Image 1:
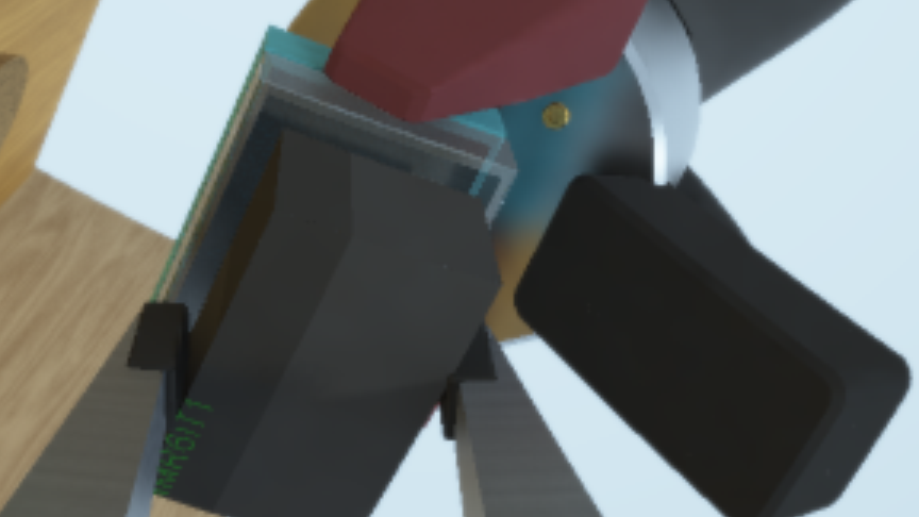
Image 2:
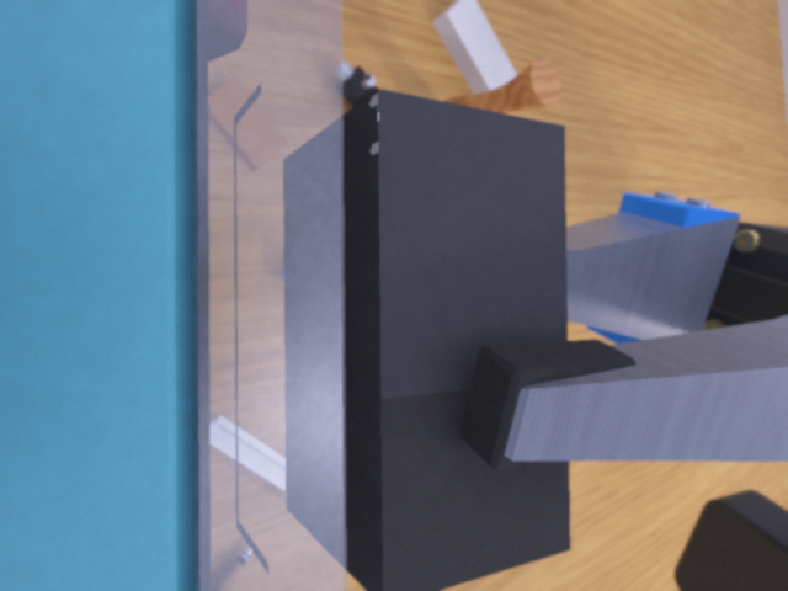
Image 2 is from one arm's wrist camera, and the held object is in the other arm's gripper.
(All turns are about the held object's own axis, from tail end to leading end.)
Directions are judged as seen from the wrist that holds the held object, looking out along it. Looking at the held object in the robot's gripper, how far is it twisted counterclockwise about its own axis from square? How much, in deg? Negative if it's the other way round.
-20
